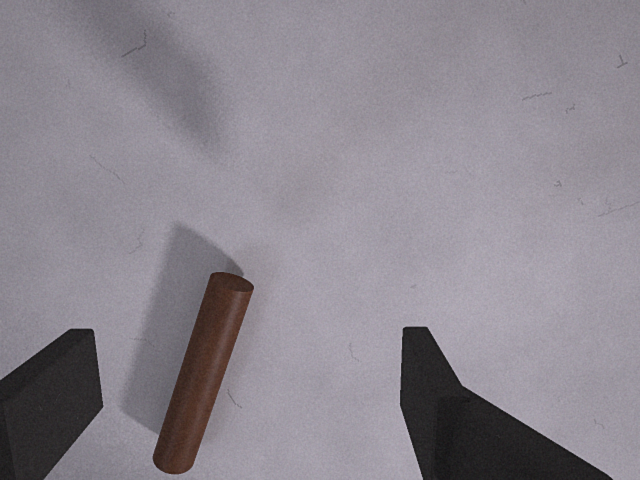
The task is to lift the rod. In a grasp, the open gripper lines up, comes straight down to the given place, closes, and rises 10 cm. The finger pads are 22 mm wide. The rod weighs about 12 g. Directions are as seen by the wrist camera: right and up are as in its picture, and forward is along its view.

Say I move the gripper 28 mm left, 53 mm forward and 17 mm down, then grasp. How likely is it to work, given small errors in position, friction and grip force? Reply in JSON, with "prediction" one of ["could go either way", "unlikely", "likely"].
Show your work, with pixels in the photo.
Open fingertips: (96, 372) and (307, 371)
Their height above the table: 7 mm
Way in: clear.
The fingers overlap it by 10 mm from their tips.
Width at the pads: 26 mm
Once gripped, the pads press on it head-on.
Weight: about 12 g
Center of mass: (201, 374), 0 mm horizontally from the middle of where it's gripped
The pads can hold that.
Answer: {"prediction": "likely"}

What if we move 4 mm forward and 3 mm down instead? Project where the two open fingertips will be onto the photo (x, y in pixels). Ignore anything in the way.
(106, 374) and (398, 373)
